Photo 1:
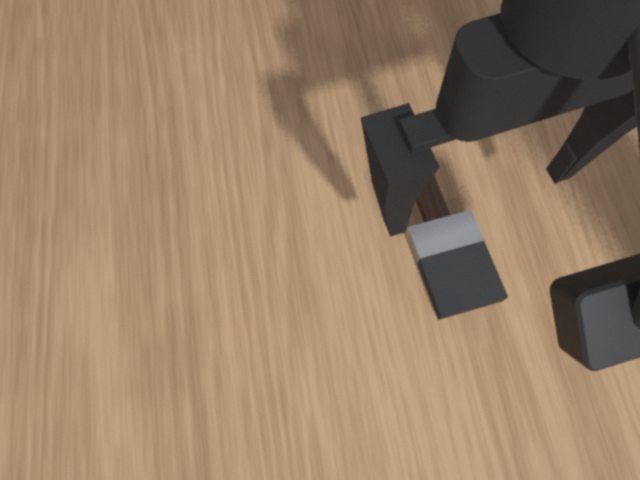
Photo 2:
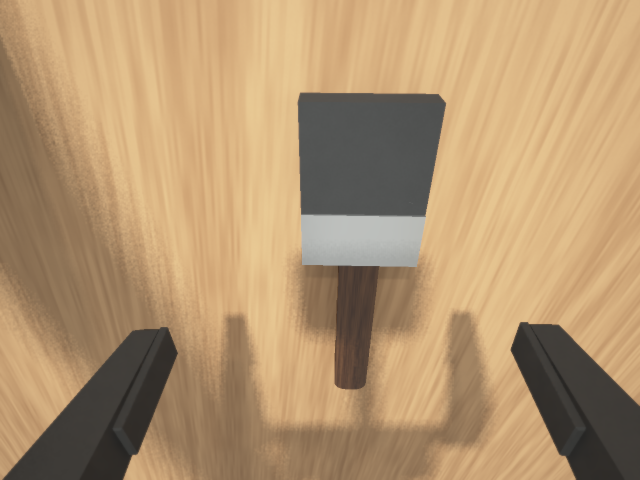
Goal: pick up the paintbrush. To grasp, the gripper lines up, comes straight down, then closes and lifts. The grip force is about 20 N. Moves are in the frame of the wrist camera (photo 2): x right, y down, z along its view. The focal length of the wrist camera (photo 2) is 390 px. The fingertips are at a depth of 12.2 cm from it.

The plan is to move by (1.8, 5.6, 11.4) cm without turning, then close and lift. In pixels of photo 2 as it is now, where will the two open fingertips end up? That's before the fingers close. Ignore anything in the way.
(272, 384) and (448, 383)

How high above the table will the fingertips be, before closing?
0.5 cm

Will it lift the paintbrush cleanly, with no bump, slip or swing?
No.

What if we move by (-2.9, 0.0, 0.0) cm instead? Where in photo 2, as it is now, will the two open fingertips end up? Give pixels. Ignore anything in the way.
(82, 339) and (419, 335)
